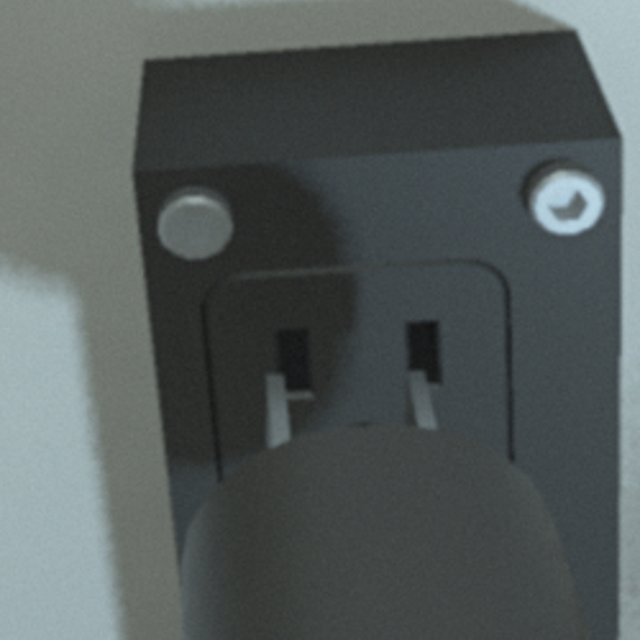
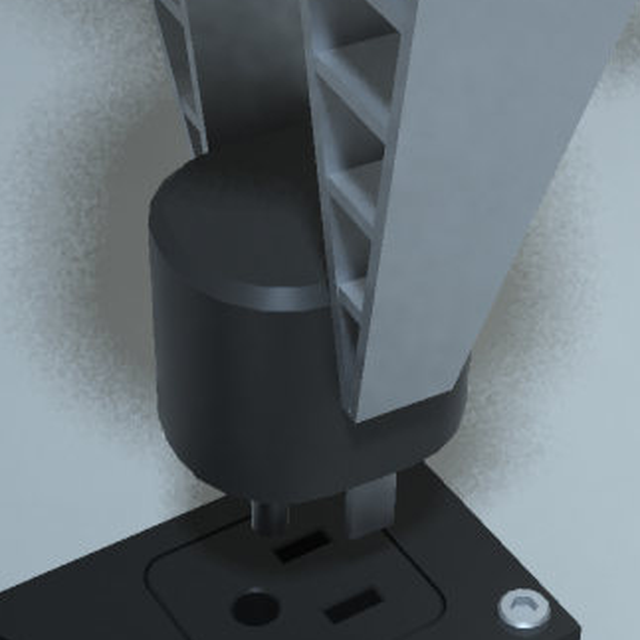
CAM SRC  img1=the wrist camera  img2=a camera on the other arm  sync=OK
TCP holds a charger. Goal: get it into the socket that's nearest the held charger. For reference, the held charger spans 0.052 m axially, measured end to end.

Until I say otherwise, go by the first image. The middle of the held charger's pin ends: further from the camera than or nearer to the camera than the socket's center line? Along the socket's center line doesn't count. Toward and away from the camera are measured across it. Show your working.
The first image: tip at [342, 444], socket at [361, 402]
The second image: tip at [311, 511], socket at [294, 589]
Let g be the gap along the axis, d the offset away from the first image's camera, and s the offset to the right in the first image
s ≈ -2.2 mm
In the first image it looks 3.5 mm out along the axis: 0.64 g + 0.77 d + 0.01 s = 3.5
In the second image it looks 10.0 mm out along the axis: 0.67 g - 0.39 d - 0.62 s = 10.0
Solving: g = 10.5 mm, d = -4.1 mm
Answer: nearer
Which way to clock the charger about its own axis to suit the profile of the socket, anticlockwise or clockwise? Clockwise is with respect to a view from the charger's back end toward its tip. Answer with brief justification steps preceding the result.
Across its tip, its midline runs from [265, 446] to [418, 441]
Matched to the socket, that would run from [265, 450] to [419, 437]
So it's rolled about 5° clockwise
Answer: anticlockwise
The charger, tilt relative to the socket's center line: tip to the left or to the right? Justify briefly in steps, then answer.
Tip at [342, 444]
20 mm back along its center line: [367, 613]
If it were straight, that would be at [357, 613]
The difference has a component of 9.8 px to the right
At about 12.35 px/mm, that's 9.8 / 12.35 = 0.8 mm
Its back end leans asin(0.8 / 20) = 2° that way, so its tip points to the left
Answer: left
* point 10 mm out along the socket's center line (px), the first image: [369, 473]
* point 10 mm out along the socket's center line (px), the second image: [293, 536]
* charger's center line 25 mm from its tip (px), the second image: [314, 371]
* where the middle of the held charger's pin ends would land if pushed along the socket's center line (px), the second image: [311, 566]
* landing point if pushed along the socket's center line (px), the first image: [335, 370]
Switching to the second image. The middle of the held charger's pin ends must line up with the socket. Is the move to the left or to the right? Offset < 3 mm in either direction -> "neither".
neither
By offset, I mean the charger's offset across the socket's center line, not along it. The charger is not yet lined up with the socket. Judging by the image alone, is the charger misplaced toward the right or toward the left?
Toward the right
